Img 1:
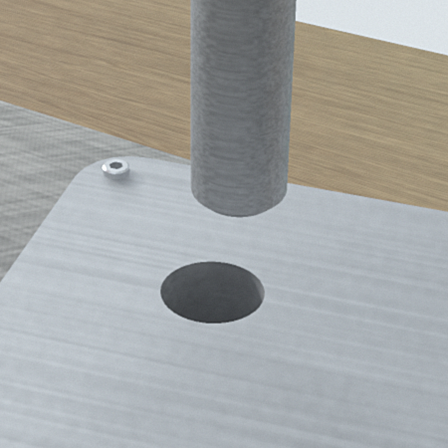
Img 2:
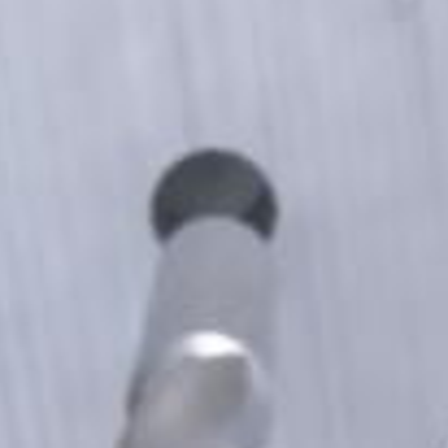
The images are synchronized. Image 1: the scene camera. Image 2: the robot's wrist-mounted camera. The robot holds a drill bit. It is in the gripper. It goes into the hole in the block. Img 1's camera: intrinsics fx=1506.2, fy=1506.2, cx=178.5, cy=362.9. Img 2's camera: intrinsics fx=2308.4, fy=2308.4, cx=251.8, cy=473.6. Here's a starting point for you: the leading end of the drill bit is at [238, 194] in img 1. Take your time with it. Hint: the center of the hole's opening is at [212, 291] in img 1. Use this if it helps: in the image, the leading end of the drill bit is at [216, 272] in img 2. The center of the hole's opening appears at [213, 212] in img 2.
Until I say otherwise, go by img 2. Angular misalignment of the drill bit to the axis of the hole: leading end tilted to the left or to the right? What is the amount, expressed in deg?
2.4° right
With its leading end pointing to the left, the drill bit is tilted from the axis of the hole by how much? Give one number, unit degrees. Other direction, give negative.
-2.4
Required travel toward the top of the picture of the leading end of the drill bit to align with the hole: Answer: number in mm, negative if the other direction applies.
3
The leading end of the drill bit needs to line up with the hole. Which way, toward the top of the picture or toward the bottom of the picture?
Up
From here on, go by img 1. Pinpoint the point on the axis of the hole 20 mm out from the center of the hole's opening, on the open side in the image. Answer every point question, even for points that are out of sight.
[216, 166]
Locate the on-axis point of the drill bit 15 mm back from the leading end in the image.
[241, 93]
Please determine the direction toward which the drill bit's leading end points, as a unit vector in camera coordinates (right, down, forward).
[0.01, 0.75, 0.66]
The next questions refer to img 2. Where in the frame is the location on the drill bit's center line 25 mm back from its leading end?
[209, 328]
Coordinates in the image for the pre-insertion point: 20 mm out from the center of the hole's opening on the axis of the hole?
[216, 248]
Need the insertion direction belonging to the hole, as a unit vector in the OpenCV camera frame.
[-0.03, -0.29, 0.96]
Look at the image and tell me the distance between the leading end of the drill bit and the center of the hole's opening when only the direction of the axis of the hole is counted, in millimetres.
17
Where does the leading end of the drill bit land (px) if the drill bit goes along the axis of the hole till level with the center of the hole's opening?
[213, 241]
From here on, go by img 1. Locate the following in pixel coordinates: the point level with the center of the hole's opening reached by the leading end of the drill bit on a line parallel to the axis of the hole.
[234, 298]
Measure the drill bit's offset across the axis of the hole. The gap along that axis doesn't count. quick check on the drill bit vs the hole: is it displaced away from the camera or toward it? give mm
toward the camera, 1 mm
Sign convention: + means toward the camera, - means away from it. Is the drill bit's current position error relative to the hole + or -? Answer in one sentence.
The error is +.
